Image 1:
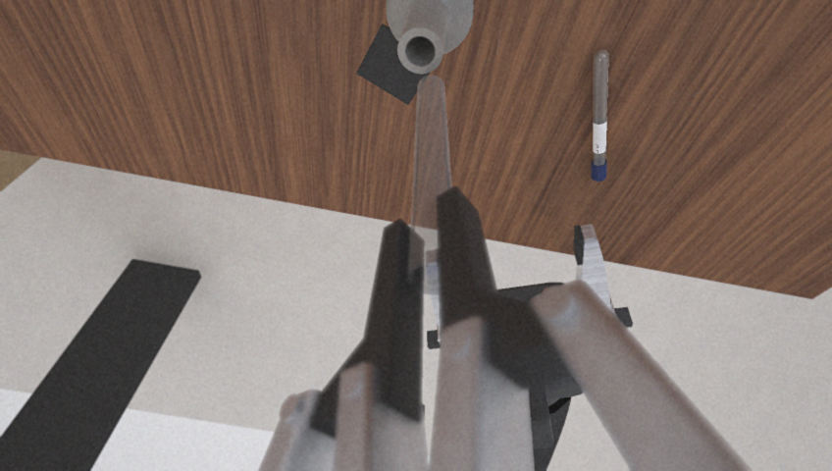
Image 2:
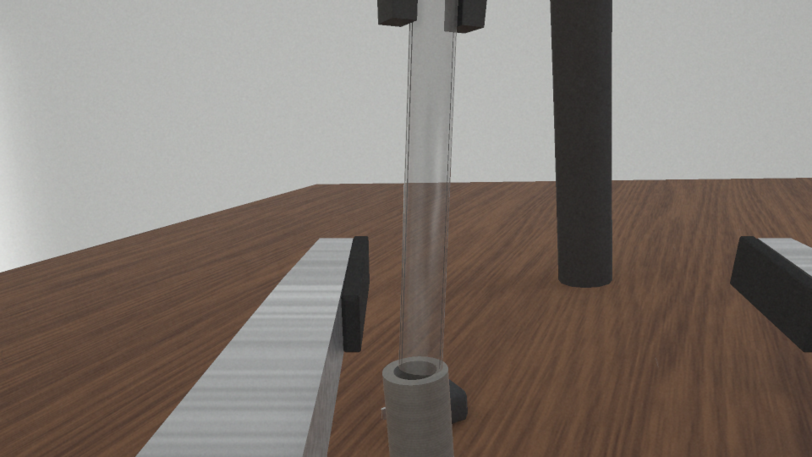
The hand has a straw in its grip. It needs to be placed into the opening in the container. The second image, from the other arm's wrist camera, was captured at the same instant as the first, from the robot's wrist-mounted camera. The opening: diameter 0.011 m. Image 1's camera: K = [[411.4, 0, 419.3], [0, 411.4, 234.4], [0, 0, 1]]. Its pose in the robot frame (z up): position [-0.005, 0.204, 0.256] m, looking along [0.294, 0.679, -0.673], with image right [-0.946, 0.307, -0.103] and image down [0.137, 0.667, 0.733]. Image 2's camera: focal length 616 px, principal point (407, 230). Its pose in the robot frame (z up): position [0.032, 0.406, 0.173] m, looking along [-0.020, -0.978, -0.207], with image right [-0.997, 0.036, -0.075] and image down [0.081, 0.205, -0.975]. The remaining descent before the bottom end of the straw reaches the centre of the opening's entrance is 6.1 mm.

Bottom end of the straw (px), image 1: (431, 88)
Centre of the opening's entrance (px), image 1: (420, 51)
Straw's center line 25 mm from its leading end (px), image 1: (431, 120)
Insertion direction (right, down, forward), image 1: [0.10, -0.73, 0.67]
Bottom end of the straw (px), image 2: (420, 366)
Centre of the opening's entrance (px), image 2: (415, 370)
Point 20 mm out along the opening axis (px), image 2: (409, 294)
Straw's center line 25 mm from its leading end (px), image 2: (424, 260)
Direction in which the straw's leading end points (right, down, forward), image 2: [-0.03, 0.99, 0.15]
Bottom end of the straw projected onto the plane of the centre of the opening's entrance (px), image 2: (422, 391)
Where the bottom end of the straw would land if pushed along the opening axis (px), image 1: (432, 80)

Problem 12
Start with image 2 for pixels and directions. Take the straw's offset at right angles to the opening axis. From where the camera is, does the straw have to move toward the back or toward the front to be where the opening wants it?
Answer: back

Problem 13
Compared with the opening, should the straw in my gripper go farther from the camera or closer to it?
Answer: It should go farther from the camera.

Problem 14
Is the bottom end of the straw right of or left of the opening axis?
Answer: Right

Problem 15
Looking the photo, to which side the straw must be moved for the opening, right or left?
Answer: Left

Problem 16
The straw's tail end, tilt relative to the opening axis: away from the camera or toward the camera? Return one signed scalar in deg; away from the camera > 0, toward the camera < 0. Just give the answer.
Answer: +3

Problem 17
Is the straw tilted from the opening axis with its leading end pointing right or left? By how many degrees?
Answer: Left, 6 degrees

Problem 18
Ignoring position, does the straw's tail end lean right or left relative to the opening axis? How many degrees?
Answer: Right, 6 degrees
